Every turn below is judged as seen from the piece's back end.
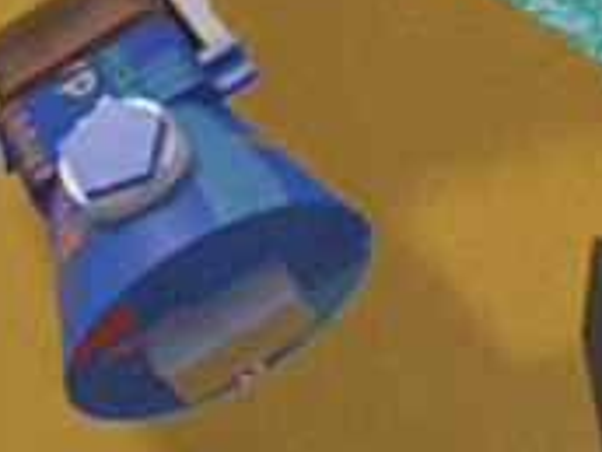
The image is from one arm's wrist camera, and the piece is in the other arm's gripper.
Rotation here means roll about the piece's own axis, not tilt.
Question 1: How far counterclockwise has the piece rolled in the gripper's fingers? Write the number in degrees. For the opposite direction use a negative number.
-19
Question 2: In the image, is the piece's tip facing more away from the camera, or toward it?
Toward
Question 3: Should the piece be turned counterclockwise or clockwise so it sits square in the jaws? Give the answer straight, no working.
Counterclockwise
